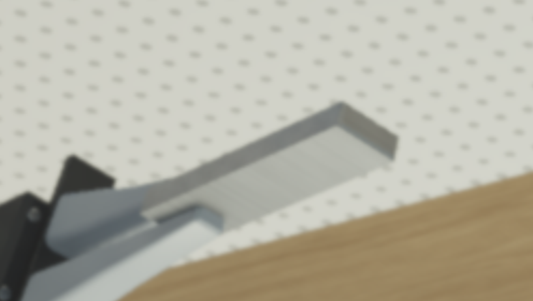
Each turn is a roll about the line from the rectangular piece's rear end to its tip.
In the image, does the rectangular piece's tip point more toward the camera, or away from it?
Toward
